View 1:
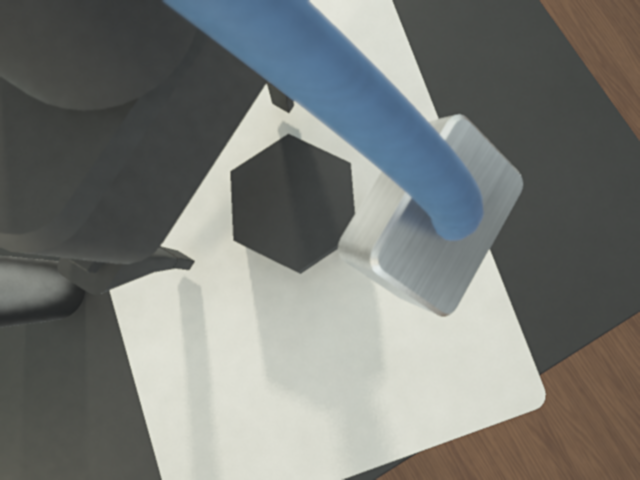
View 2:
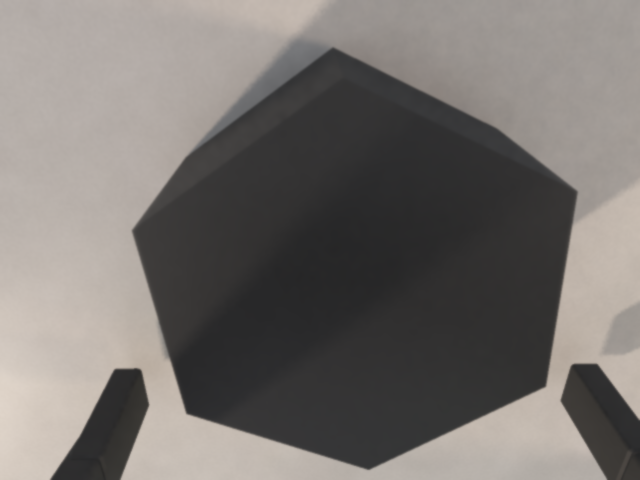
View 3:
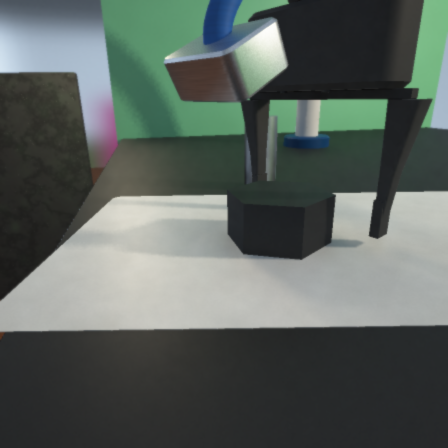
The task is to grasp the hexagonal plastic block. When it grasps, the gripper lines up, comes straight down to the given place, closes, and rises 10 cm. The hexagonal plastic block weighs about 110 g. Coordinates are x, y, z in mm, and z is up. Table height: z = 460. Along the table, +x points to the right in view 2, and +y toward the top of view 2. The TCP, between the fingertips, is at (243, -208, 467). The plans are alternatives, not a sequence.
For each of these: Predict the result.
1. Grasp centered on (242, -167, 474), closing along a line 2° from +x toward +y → It's held firmly, and lifts cleanly.
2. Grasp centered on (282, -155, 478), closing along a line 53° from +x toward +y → A finger hits the hexagonal plastic block on the way in.
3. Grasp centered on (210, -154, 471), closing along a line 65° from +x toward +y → It slips out as the fingers close.
